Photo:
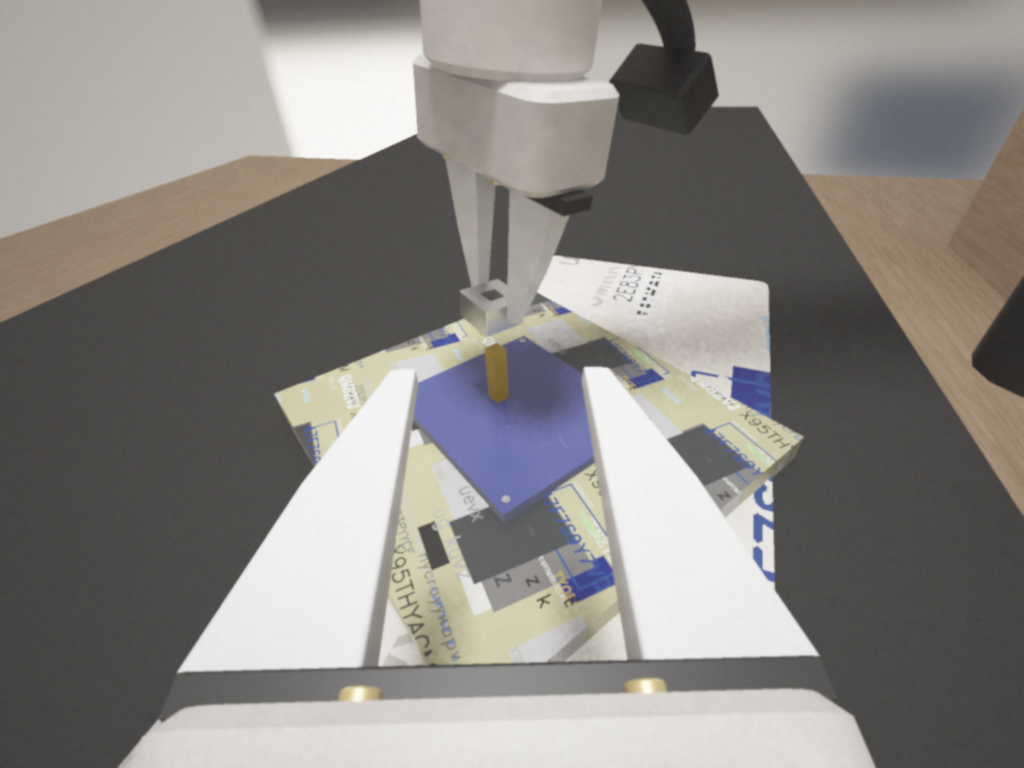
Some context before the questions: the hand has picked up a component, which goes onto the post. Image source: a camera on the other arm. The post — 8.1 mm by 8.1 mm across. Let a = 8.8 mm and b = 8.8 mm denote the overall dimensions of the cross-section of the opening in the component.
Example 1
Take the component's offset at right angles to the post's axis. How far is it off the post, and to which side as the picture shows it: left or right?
0.8 mm to the left
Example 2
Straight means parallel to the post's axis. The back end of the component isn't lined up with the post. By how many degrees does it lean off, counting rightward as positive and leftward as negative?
+5.5°
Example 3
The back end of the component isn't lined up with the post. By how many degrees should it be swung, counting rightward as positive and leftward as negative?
-5.5°
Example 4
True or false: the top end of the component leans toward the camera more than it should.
True
